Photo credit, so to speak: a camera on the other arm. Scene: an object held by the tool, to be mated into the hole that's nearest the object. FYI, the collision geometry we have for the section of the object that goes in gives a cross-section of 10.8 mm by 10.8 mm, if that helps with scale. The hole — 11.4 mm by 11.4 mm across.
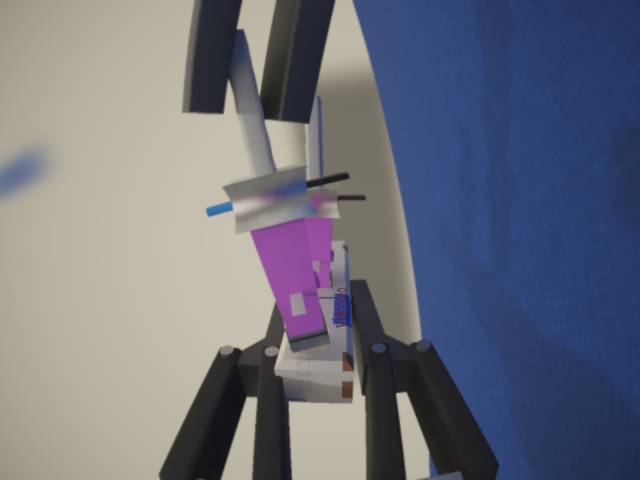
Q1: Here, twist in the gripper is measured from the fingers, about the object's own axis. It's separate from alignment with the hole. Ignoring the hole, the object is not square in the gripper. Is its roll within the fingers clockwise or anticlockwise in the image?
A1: Clockwise
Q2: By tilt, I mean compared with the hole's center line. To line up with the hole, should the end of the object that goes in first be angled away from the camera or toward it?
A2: away
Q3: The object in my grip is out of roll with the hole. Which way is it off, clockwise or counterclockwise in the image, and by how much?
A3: Counterclockwise, by 12°.
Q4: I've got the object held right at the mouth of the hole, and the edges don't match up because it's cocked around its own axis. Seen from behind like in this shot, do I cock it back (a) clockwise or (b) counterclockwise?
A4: a
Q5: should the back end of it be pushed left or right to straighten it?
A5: right
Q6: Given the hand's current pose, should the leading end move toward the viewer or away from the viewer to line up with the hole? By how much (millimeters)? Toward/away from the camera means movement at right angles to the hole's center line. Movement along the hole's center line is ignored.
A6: 7.5 mm away
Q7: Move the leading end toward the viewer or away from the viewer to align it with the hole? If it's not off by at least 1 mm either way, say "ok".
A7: Away
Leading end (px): x=309, y=338
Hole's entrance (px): x=310, y=339
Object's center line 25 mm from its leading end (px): x=287, y=258
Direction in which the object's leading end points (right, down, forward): [0.21, 0.93, 0.28]
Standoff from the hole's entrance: 5.9 mm
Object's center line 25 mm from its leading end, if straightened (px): x=305, y=256
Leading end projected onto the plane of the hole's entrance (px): x=310, y=354
